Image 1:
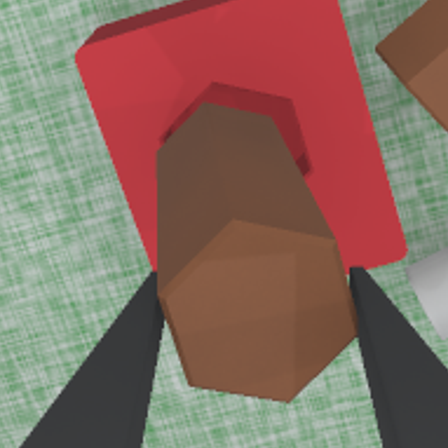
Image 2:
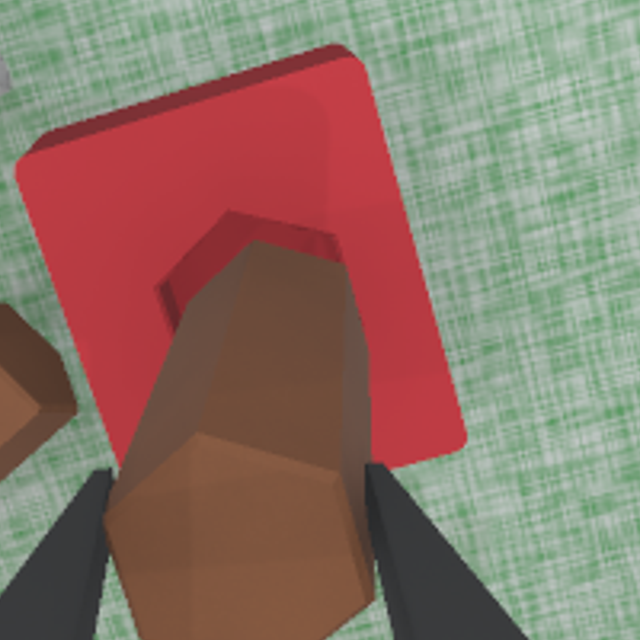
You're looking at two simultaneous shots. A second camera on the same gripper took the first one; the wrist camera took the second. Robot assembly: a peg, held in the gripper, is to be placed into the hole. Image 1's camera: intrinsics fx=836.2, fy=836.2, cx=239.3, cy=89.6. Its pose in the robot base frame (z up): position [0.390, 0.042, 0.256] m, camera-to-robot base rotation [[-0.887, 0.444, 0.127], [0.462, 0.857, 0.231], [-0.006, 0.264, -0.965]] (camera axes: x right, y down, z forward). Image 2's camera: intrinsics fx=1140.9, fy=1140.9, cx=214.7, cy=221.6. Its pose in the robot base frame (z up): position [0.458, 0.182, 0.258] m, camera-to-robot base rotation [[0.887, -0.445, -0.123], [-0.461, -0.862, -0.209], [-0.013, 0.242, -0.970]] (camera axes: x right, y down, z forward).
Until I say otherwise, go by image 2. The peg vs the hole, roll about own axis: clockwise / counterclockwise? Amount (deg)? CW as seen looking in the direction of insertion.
clockwise, 1 deg

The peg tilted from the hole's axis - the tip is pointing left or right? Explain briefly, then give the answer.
Tip at (278, 324)
50 mm back along its center line: (258, 437)
If it were straight, that would be at (291, 427)
The difference has a component of 34.1 px left
At about 6.27 px/mm, that's 34.1 / 6.27 = 5.4 mm
Its rear end leans asin(5.4 / 50) = 6° that way, so its tip points right
So: right

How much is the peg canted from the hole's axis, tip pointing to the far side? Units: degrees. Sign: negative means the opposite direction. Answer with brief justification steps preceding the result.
Tip at (278, 324)
50 mm back along its center line: (258, 437)
If it were straight, that would be at (291, 427)
The difference has a component of 7.5 px to the far side
At about 5.8 px/mm, that's 7.5 / 5.8 = 1.3 mm
Its rear end leans asin(1.3 / 50) = 1° that way, so its tip points to the near side
So: -1
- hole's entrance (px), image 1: (236, 155)
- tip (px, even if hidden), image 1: (223, 163)
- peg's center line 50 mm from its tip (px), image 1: (241, 235)
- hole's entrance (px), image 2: (260, 311)
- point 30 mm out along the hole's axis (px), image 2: (264, 363)
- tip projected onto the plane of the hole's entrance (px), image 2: (277, 312)
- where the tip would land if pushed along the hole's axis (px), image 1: (223, 154)
